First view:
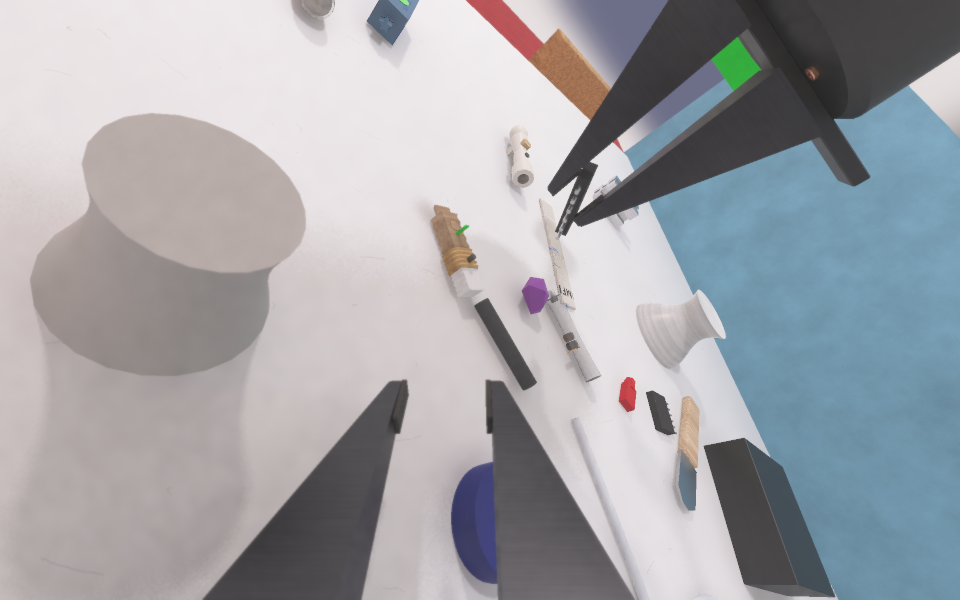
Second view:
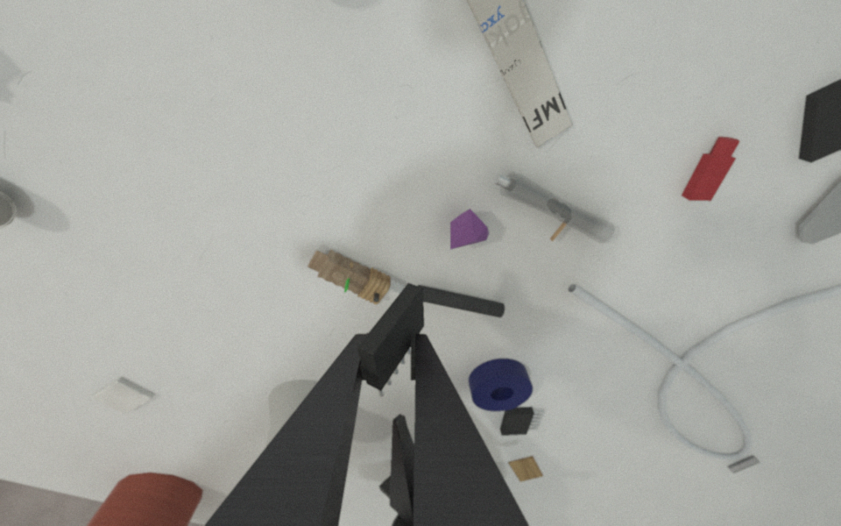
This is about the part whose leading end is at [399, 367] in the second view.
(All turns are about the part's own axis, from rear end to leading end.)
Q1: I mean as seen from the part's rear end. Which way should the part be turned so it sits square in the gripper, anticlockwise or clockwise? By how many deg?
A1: Anticlockwise, 29 degrees
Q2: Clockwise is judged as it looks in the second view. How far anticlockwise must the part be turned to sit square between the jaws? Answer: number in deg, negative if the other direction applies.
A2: 29
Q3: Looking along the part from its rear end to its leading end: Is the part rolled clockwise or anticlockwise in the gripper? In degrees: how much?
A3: Clockwise, 29 degrees
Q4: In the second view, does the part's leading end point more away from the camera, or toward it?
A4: Away
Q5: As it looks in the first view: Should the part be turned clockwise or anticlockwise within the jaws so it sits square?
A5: Clockwise
